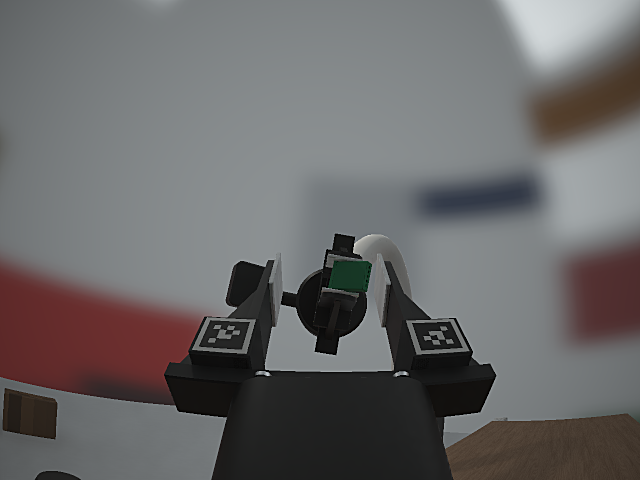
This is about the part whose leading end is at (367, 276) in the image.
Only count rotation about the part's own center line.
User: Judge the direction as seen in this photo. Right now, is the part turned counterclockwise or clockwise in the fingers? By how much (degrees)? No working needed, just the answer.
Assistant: Clockwise, 4.7 degrees
